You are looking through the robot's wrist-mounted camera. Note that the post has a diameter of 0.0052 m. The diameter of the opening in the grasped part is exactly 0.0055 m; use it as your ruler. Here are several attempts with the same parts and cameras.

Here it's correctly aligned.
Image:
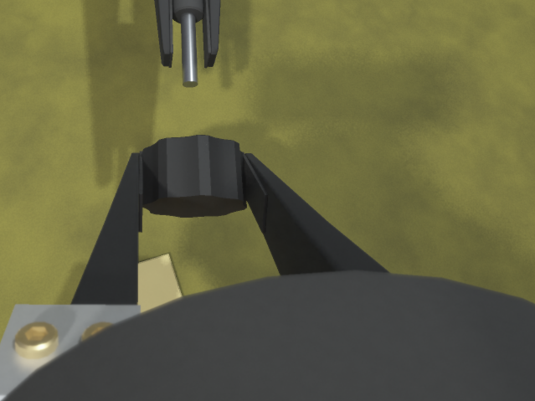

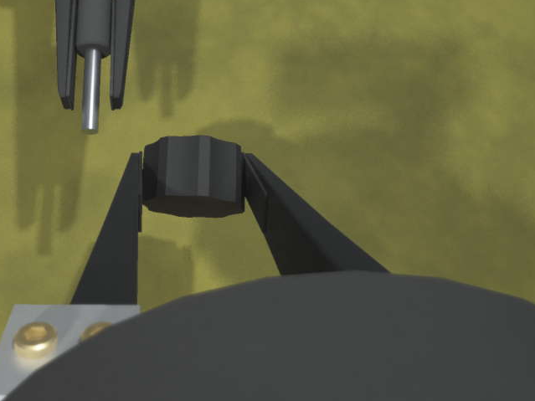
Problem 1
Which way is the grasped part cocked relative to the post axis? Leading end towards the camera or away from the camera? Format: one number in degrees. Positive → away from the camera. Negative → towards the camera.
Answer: 0
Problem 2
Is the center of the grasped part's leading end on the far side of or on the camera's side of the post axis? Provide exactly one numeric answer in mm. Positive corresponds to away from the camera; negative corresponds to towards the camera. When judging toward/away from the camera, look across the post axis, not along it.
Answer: +14.6
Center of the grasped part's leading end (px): [194, 151]

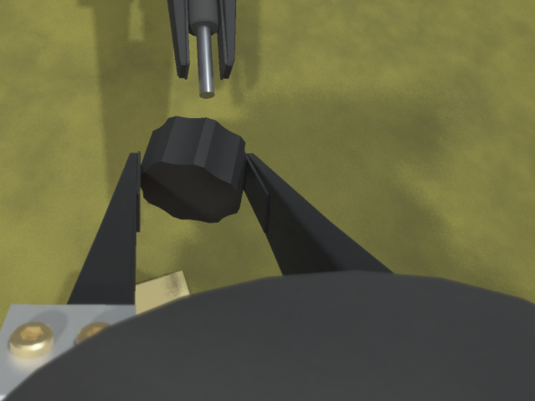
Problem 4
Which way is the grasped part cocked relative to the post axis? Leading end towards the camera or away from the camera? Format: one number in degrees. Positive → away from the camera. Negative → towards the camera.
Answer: +17
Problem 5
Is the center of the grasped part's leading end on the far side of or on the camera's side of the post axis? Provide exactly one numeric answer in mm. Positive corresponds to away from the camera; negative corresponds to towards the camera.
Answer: +0.1
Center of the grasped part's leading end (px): [199, 148]
